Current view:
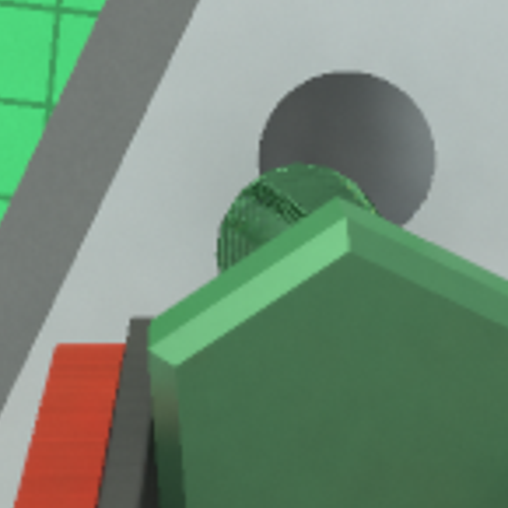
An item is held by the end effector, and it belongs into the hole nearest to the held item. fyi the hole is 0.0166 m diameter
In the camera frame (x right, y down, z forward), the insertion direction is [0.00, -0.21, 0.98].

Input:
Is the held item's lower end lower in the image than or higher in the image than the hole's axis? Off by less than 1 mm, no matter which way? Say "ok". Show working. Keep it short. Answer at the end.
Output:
Tip at (301, 247), hole at (346, 160)
Gap along the axis ≈ 2.9 mm
Pushed straight in, it lands at (302, 243)
Its miss has a component of 82.9 px toward the bottom of the picture
Scale that way ≈ 10.63 px/mm
Offset = 82.9 / 10.63 = 7.8 mm
=> lower
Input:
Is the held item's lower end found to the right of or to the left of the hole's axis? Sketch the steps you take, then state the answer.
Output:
Tip at (301, 247), hole at (346, 160)
Gap along the axis ≈ 2.9 mm
Pushed straight in, it lands at (302, 243)
Its miss has a component of 44.6 px to the left
Scale that way ≈ 10.7 px/mm
Offset = 44.6 / 10.7 = 4.2 mm
=> left
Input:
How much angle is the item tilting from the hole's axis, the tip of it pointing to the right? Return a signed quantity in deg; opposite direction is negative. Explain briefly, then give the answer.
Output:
Tip at (301, 247)
50 mm back along its center line: (327, 337)
If it were straight, that would be at (289, 346)
The difference has a component of 38.8 px to the right
At about 13.25 px/mm, that's 38.8 / 13.25 = 2.9 mm
Its rear end leans asin(2.9 / 50) = 3° that way, so its tip points to the left
=> -3
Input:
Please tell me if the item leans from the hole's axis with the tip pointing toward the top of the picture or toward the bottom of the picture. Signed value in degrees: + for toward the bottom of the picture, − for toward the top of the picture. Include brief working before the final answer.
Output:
Tip at (301, 247)
50 mm back along its center line: (327, 337)
If it were straight, that would be at (289, 346)
The difference has a component of 8.8 px toward the top of the picture
At about 13.03 px/mm, that's 8.8 / 13.03 = 0.7 mm
Its rear end leans asin(0.7 / 50) = 1° that way, so its tip points toward the bottom of the picture
=> +1
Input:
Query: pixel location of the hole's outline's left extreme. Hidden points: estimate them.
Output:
(258, 160)
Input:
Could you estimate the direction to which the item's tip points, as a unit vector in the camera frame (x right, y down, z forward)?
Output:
[-0.06, -0.19, 0.98]
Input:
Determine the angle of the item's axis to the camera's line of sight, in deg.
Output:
8°
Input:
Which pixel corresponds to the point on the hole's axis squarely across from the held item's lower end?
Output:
(346, 164)
